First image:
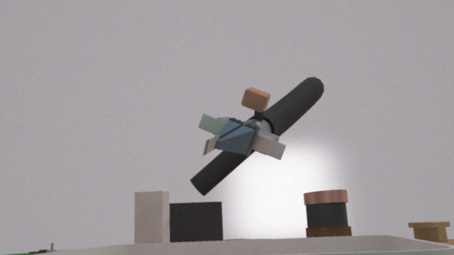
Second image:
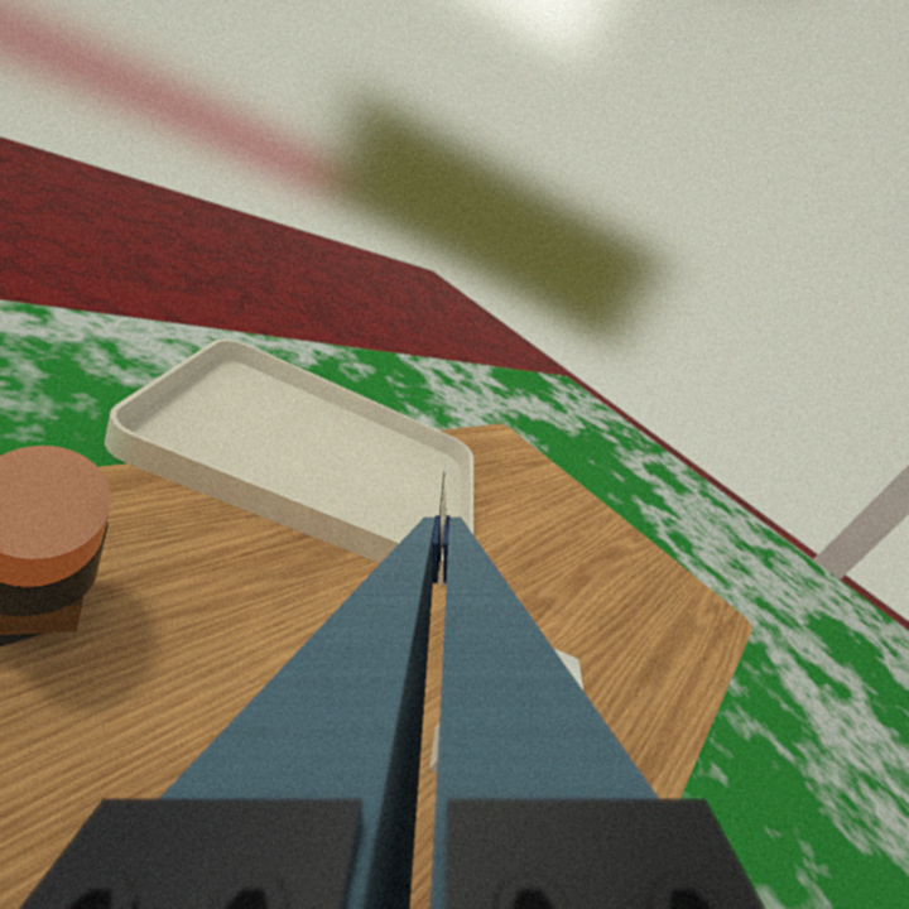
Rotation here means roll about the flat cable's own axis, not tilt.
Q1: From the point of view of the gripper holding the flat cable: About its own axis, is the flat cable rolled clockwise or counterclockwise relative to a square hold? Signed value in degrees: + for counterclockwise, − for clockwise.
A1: -6
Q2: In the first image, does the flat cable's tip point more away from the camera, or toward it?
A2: Toward
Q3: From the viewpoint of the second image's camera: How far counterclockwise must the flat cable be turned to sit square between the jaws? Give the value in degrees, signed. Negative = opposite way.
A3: 6
